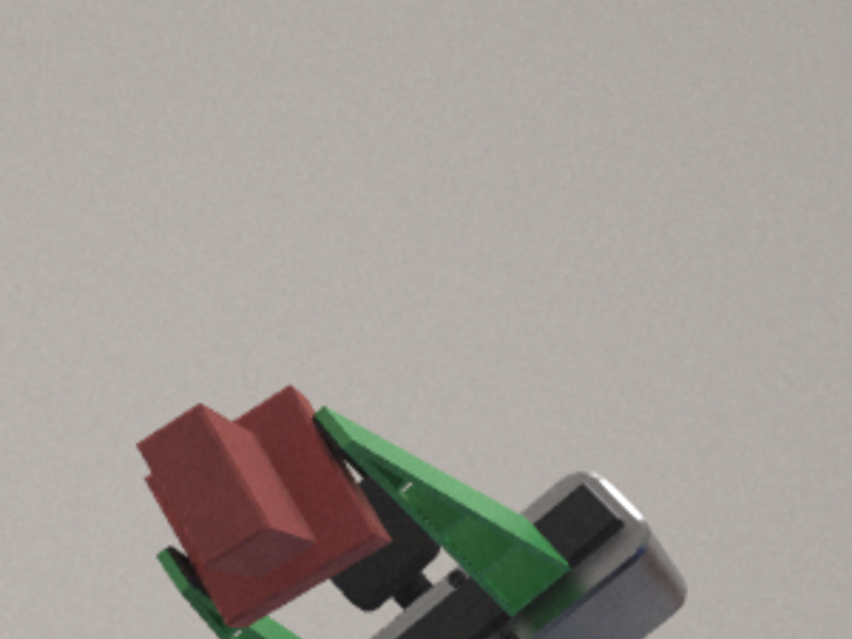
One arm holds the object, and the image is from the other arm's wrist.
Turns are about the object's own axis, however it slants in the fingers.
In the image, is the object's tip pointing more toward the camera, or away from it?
Toward
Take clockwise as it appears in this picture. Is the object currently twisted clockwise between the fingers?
Yes
